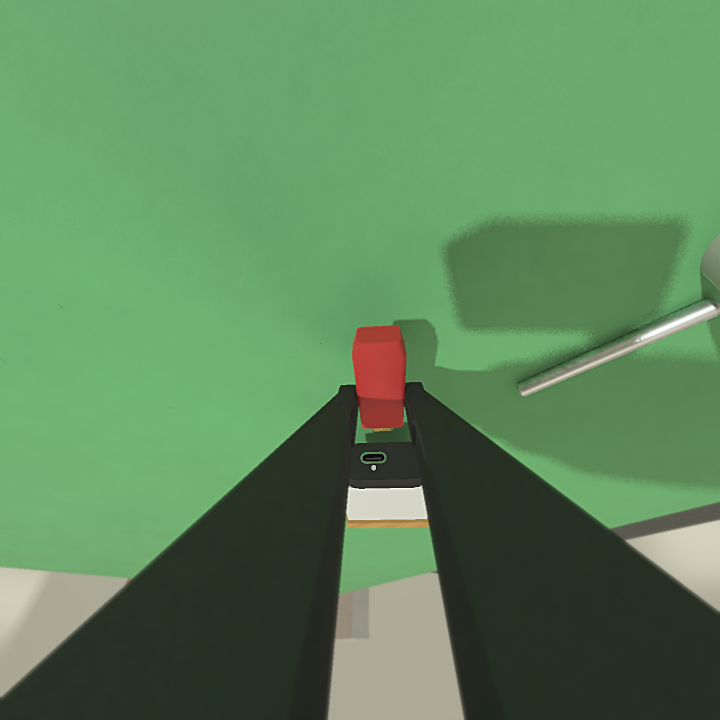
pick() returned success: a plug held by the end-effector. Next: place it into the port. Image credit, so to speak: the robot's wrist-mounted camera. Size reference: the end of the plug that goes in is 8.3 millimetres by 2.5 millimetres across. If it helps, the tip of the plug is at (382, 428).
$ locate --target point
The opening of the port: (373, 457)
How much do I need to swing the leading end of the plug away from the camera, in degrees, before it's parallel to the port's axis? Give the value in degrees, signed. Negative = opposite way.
0
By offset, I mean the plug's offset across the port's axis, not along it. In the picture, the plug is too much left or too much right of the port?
Too much right
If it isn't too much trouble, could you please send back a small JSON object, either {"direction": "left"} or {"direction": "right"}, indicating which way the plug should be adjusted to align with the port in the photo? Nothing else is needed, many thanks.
{"direction": "left"}
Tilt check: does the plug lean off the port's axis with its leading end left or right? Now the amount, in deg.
0 deg
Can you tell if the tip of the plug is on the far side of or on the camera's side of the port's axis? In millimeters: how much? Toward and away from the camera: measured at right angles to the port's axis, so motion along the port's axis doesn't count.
2.7 mm to the far side
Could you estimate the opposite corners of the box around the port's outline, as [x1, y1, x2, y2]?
[362, 454, 384, 461]
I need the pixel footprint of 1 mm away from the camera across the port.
2.3
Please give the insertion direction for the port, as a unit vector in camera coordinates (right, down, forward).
[0.07, 0.68, 0.73]
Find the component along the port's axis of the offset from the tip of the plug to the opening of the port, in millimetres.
18.4
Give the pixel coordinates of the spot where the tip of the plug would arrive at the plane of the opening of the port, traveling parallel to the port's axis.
(383, 451)
